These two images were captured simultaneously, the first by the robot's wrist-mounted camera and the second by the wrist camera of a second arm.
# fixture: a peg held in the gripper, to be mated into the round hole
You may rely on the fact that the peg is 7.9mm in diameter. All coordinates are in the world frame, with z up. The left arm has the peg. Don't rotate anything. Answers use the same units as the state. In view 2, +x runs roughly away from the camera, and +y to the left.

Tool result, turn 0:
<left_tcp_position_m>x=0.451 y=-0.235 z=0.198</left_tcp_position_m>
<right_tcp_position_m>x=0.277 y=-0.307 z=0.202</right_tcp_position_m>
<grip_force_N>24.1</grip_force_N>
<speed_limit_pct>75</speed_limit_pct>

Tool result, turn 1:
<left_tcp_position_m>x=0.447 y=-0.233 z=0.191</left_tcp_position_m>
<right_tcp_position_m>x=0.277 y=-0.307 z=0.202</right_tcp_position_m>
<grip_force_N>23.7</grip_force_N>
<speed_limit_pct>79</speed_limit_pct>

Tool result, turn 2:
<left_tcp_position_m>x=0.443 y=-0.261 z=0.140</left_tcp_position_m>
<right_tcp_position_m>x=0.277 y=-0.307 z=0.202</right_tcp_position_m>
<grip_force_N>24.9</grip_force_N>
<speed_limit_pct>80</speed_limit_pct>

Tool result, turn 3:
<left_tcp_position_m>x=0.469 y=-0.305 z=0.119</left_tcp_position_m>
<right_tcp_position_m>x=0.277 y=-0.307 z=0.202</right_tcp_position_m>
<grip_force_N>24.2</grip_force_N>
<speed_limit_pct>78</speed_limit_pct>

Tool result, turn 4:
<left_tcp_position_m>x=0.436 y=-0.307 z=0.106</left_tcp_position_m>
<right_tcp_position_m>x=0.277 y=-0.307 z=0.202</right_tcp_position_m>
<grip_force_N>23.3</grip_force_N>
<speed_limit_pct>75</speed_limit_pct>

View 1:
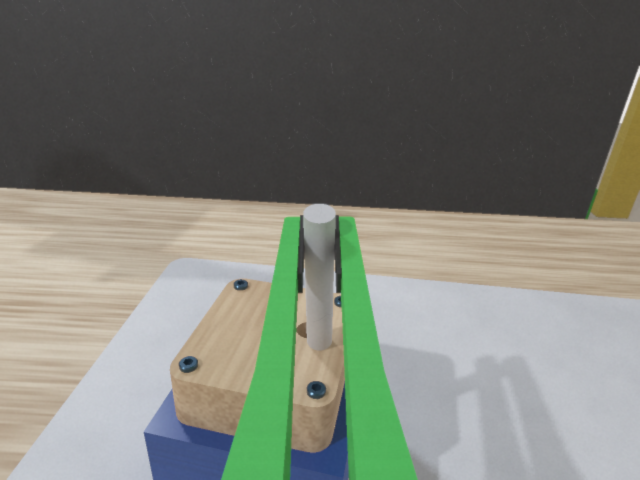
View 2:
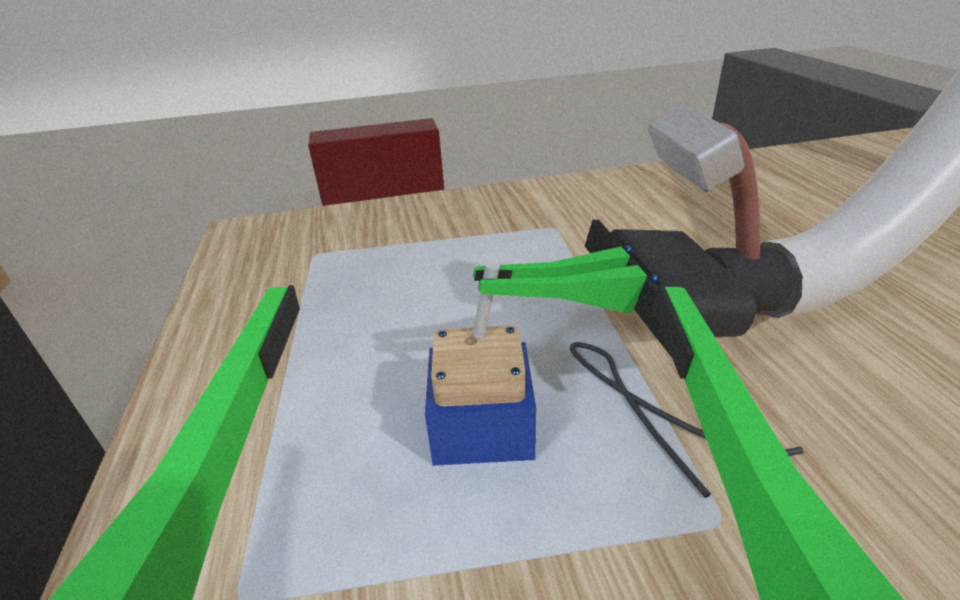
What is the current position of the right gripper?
x=0.277 y=-0.307 z=0.202

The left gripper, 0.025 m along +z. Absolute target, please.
x=0.436 y=-0.307 z=0.131
